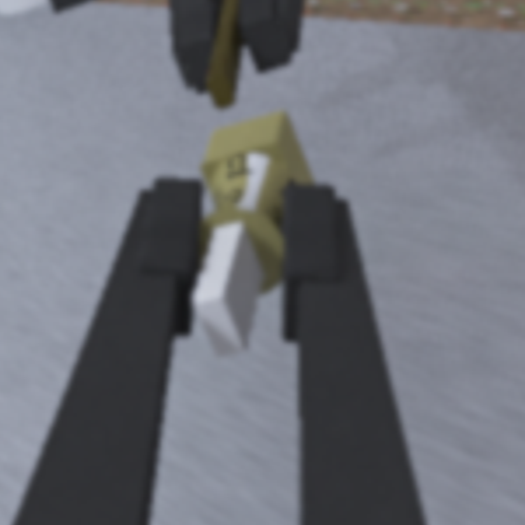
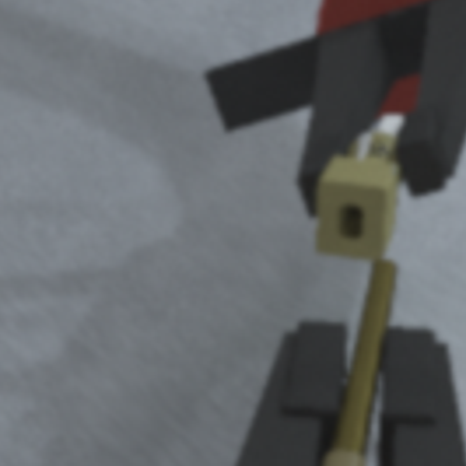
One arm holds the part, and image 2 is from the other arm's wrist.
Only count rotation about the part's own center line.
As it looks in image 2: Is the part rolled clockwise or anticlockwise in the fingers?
clockwise
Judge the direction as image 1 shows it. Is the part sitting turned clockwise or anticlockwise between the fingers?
anticlockwise
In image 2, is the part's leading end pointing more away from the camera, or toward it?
toward
